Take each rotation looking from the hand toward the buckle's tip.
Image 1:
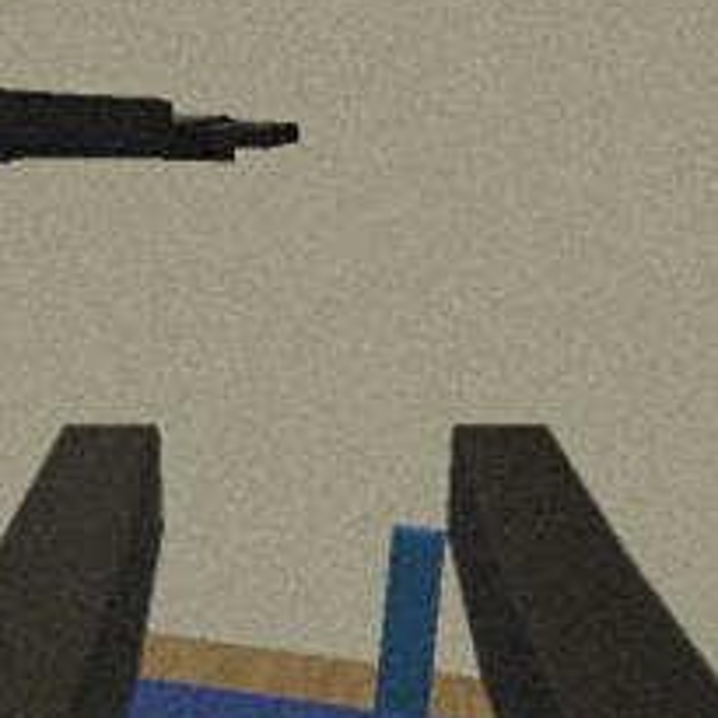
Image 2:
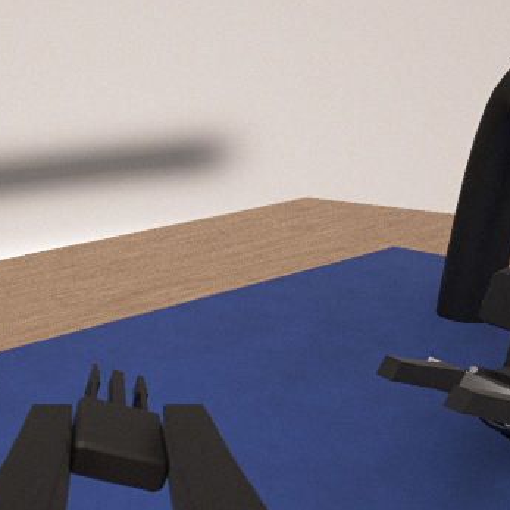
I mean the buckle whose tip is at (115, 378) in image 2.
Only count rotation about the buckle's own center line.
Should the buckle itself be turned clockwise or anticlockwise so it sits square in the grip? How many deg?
Anticlockwise, 15.2°
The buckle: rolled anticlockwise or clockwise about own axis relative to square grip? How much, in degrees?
Clockwise, 15.2°
